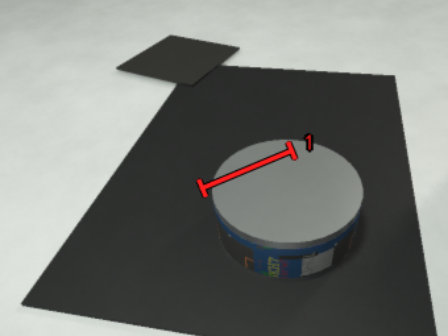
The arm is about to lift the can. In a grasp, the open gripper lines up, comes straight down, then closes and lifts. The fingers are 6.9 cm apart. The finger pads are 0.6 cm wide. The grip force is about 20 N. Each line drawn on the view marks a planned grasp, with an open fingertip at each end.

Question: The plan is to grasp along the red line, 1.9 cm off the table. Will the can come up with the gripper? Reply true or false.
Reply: false
